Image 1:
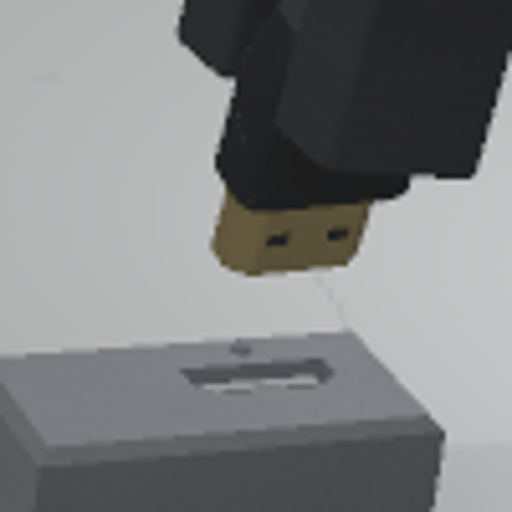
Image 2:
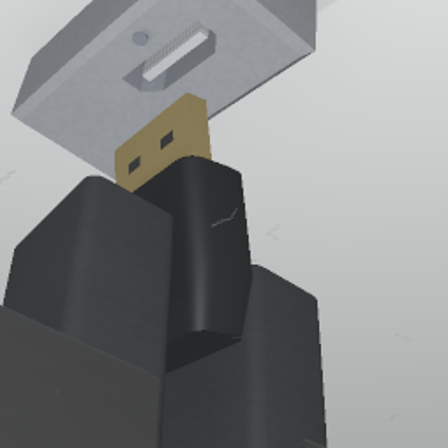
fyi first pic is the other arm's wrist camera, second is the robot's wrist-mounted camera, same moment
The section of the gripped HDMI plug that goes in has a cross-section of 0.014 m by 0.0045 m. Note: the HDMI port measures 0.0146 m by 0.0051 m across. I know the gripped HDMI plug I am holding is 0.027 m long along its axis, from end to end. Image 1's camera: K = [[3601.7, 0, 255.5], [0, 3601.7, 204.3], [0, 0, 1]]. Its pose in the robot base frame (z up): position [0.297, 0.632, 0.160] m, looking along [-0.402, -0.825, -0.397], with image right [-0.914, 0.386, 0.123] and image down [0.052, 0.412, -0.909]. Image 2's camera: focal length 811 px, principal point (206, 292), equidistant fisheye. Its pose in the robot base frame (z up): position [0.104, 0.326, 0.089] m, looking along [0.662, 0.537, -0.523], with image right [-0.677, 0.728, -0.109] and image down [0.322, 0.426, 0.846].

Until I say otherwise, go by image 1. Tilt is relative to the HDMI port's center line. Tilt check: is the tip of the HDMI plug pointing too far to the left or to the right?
left

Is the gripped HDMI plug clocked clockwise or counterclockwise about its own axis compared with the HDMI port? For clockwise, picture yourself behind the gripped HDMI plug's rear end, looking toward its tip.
counterclockwise

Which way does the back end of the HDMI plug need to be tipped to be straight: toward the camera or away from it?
The back end needs to be tipped away from the camera.

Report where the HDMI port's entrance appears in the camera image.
(262, 376)

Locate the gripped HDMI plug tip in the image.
(288, 257)

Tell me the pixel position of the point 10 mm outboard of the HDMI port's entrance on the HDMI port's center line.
(275, 278)

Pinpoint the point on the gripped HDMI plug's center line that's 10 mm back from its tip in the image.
(312, 171)

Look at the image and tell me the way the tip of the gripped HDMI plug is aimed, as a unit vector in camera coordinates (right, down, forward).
[-0.22, 0.78, 0.59]

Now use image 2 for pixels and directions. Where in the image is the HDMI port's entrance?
(173, 61)

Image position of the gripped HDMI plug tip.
(164, 126)

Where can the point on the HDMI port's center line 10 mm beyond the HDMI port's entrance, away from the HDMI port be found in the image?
(161, 117)

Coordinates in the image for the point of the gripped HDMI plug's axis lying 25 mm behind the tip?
(178, 332)

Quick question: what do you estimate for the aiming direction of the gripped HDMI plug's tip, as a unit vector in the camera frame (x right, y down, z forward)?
[-0.08, -0.93, 0.37]

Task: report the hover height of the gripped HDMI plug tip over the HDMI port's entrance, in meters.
0.012 m

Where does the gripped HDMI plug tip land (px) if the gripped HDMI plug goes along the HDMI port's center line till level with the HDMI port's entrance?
(178, 57)

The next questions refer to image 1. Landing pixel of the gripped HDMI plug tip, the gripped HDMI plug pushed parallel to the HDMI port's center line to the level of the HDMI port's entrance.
(271, 375)

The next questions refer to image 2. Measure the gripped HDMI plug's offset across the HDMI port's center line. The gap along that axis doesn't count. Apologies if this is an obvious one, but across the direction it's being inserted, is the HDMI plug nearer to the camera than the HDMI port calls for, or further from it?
nearer

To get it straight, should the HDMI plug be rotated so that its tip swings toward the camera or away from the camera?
Away from the camera
